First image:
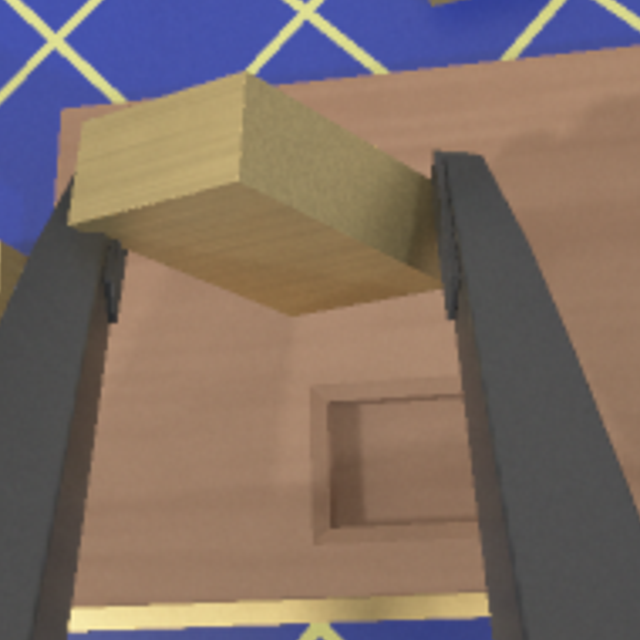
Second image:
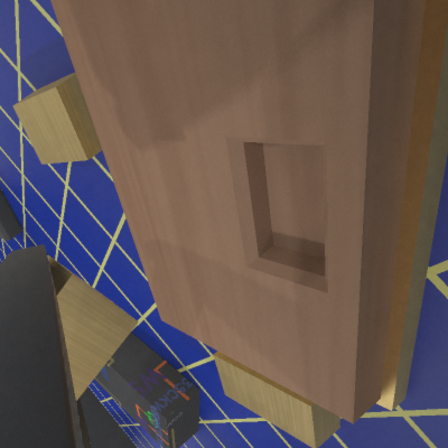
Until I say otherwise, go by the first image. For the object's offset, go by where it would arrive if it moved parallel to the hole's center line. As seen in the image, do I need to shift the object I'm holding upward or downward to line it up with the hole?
downward
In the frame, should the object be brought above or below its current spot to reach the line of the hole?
Below
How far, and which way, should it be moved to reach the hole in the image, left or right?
1 mm right
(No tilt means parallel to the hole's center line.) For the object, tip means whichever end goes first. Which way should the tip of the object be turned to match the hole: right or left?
Left
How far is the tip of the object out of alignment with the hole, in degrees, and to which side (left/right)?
24 degrees, right
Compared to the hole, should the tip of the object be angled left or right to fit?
Left.
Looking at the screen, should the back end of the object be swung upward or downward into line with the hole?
downward
